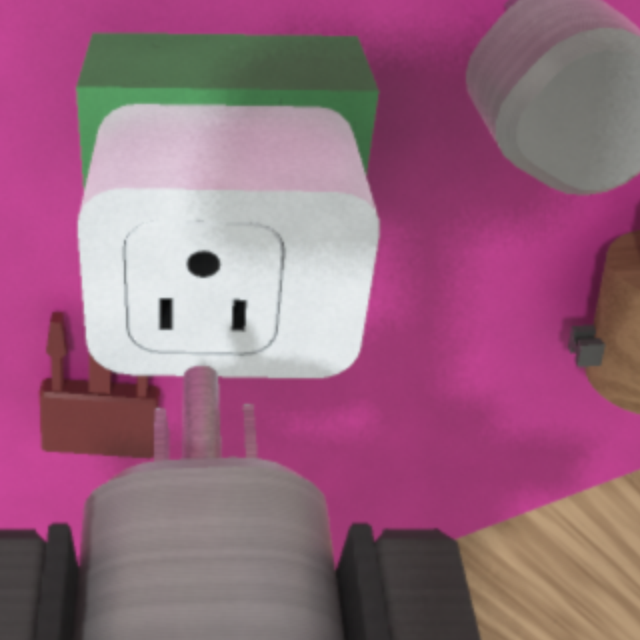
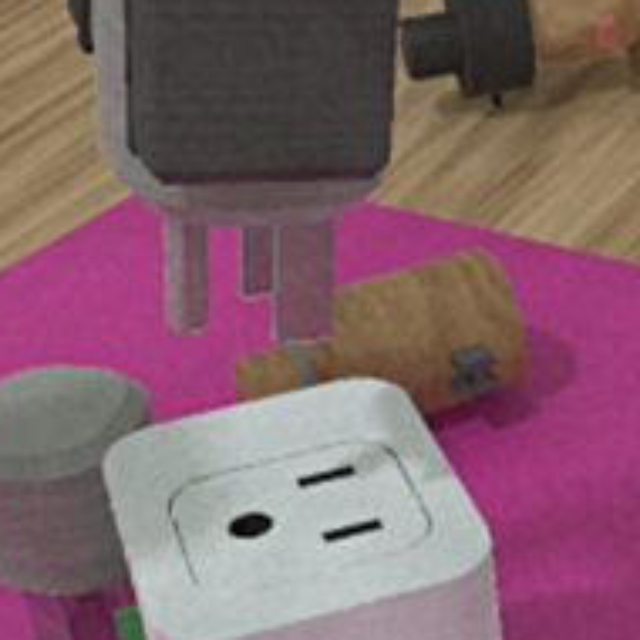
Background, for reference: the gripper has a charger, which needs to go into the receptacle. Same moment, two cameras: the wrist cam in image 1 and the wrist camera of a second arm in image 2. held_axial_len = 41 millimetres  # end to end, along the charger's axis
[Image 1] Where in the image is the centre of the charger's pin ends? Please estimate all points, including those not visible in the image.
x=203, y=396

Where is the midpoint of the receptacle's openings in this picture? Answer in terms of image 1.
x=202, y=291

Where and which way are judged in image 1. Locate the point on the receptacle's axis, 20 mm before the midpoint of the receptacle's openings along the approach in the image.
x=202, y=376

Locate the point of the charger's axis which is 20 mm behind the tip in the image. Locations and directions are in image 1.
x=206, y=532

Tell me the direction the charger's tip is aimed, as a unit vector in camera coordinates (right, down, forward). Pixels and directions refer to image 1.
[0.00, -0.71, 0.71]

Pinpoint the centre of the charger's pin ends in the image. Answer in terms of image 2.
x=239, y=321

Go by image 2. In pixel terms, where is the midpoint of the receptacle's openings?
x=298, y=513

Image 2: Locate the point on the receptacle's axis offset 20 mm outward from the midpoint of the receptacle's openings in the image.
x=271, y=369

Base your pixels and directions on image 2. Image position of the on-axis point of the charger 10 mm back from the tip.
x=240, y=236

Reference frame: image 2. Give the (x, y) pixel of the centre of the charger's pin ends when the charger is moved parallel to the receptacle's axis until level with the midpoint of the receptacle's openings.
x=277, y=518

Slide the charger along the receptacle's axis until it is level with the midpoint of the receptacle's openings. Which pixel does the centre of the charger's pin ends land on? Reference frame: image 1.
x=203, y=280

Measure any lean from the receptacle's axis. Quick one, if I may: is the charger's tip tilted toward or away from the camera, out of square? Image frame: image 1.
Toward

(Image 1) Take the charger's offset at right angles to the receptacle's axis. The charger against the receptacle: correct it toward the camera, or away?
away

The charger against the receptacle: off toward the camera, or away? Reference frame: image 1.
toward the camera

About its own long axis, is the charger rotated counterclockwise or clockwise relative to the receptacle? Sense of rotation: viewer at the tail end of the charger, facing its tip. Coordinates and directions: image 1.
Counterclockwise

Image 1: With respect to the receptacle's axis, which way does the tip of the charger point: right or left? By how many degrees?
1 degree left

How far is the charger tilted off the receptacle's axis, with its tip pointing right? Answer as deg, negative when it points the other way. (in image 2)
-10

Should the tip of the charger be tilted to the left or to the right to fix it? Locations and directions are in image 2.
The tip should be tilted to the right.

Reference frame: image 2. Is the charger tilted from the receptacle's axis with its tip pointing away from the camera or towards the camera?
Towards

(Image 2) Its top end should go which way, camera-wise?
Toward the camera.
